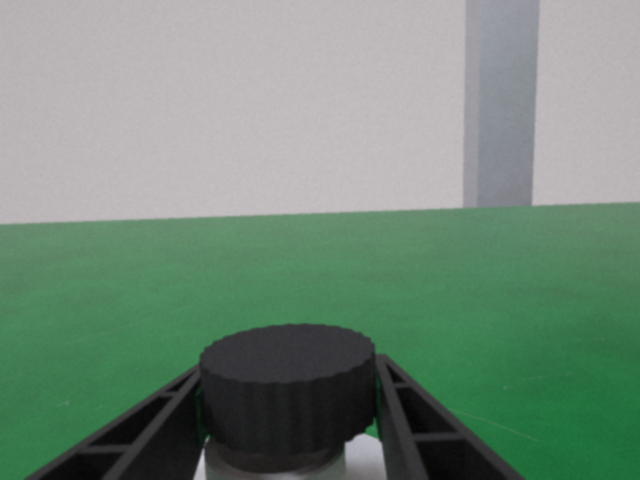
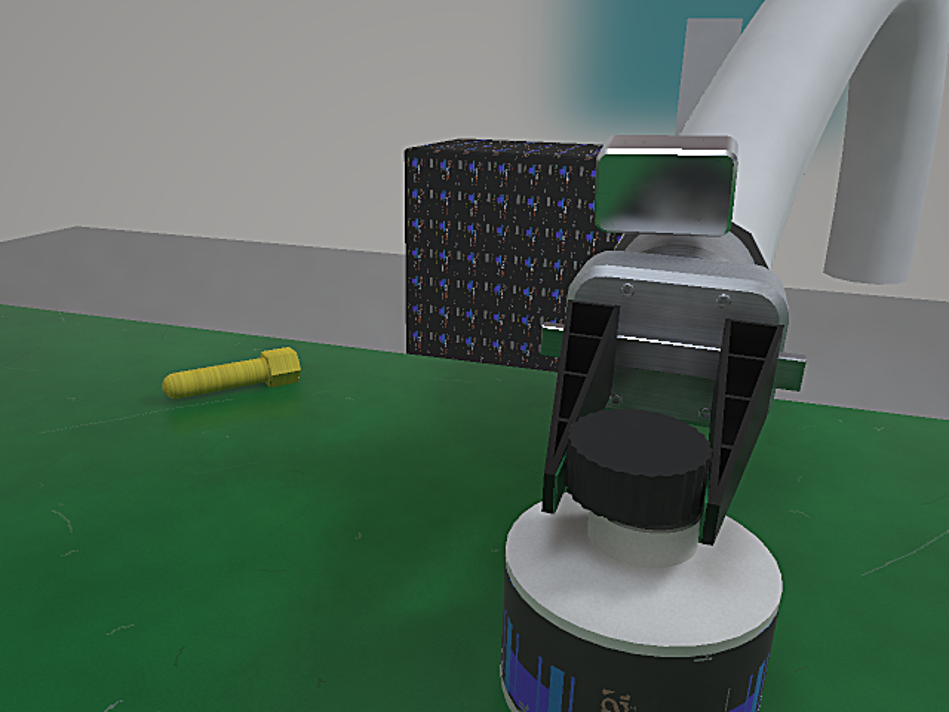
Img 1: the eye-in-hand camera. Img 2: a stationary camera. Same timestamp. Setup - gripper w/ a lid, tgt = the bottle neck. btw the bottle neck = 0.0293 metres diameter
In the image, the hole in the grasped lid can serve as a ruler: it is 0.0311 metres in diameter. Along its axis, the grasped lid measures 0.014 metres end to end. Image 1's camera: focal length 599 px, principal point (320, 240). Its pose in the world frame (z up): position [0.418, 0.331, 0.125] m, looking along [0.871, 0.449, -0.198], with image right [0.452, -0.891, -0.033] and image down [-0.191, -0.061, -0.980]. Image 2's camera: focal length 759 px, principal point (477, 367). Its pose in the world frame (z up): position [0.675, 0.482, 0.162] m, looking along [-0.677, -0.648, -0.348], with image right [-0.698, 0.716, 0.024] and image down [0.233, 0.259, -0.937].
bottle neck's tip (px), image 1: (274, 440)
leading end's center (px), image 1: (291, 412)
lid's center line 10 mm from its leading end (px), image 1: (288, 366)
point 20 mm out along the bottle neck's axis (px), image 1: (270, 349)
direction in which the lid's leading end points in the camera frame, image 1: [0.05, 0.99, 0.15]
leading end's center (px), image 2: (633, 486)
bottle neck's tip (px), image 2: (645, 501)
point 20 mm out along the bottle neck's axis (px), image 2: (653, 433)
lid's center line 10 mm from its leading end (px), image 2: (637, 453)
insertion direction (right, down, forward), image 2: [-0.02, 0.94, 0.35]
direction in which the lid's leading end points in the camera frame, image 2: [-0.02, 0.92, 0.39]
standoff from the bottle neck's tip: 5.1 mm
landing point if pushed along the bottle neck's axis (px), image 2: (631, 503)
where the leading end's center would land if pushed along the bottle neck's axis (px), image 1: (292, 434)

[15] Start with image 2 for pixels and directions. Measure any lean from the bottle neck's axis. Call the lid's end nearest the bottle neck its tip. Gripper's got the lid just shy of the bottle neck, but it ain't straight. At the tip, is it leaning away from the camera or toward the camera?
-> Away

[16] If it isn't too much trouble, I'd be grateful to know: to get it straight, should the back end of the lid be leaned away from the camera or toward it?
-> Away

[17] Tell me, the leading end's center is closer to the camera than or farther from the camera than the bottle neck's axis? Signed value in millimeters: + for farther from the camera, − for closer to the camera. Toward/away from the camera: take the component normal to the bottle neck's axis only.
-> -2.1
